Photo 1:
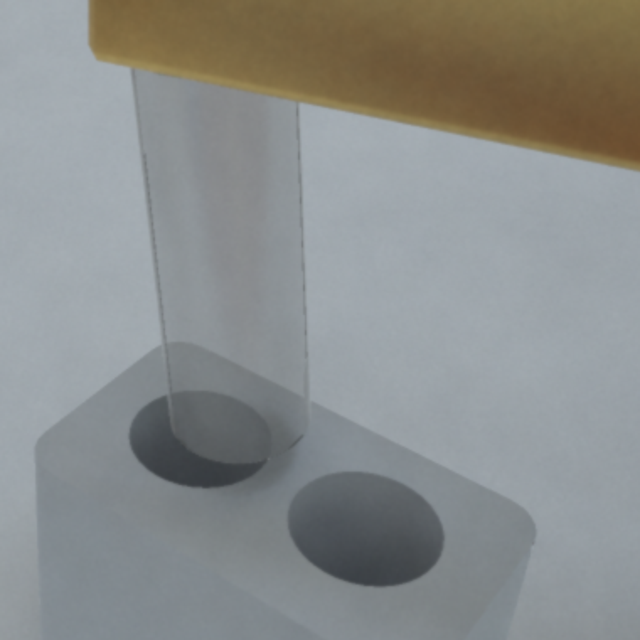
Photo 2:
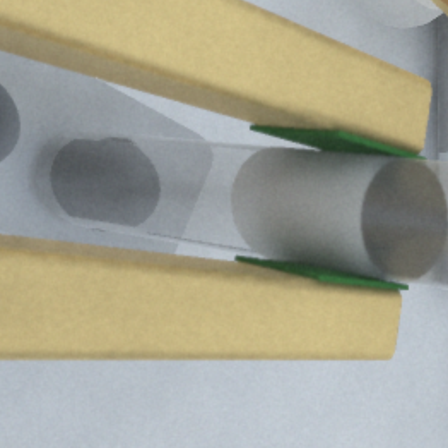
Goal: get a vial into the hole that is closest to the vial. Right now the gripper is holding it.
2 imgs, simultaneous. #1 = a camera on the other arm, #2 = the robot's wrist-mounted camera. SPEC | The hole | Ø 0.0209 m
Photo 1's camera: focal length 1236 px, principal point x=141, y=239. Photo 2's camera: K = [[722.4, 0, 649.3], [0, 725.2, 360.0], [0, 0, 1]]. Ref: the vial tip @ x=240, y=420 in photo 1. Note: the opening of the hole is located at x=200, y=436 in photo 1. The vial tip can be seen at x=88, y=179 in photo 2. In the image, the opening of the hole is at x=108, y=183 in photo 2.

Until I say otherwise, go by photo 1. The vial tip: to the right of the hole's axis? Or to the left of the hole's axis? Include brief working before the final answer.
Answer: Tip at x=240, y=420, hole at x=200, y=436
Gap along the axis ≈ 5.3 mm
Pushed straight in, it lands at x=238, y=448
Its miss has a component of 38.4 px right
Scale that way ≈ 6.92 px/mm
Offset = 38.4 / 6.92 = 5.5 mm
Answer: Right
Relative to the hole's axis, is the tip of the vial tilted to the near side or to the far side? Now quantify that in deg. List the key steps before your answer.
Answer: Tip at x=240, y=420
30 mm back along its center line: x=227, y=241
If it were straight, that would be at x=256, y=244
The difference has a component of 1.4 px to the far side
At about 4.22 px/mm, that's 1.4 / 4.22 = 0.3 mm
Its back end leans asin(0.3 / 30) = 1° that way, so its tip points to the near side
Answer: 1 degree to the near side
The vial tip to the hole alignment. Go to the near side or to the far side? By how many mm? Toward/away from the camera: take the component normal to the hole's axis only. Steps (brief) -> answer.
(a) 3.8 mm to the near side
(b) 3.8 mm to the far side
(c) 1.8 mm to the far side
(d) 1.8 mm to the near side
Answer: Photo 1: tip at x=240, y=420, hole at x=200, y=436
Photo 2: tip at x=88, y=179, hole at x=108, y=183
Let g be the gap along the axis, d the offset away from photo 1's camera, and s the offset to the right in photo 1
s ≈ 5.5 mm
In photo 1 it looks 2.7 mm out along the axis: 0.74 g + 0.67 d - 0.01 s = 2.7
In photo 2 it looks -0.2 mm across the axis (down is positive): 0.96 d + 0.28 s = -0.2
Solving: g = 5.4 mm, d = -1.8 mm
Answer: c
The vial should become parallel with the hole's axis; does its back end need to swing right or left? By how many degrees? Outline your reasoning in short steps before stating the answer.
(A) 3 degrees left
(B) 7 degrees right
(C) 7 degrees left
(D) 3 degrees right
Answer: Tip at x=240, y=420
30 mm back along its center line: x=227, y=241
If it were straight, that would be at x=256, y=244
The difference has a component of 29.6 px left
At about 7.79 px/mm, that's 29.6 / 7.79 = 3.8 mm
Its back end leans asin(3.8 / 30) = 7° that way, so its tip points right
Answer: B
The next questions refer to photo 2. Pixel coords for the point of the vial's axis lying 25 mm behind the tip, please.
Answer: x=165, y=189
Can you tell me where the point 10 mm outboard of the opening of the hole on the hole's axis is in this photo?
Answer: x=130, y=187
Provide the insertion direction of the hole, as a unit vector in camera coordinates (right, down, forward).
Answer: [-0.84, -0.20, 0.50]
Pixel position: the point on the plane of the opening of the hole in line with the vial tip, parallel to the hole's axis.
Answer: x=77, y=177
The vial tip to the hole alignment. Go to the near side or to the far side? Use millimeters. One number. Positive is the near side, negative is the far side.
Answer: -5.8
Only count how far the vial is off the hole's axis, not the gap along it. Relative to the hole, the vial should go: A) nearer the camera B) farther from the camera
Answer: B
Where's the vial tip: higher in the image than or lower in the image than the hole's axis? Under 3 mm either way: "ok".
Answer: ok
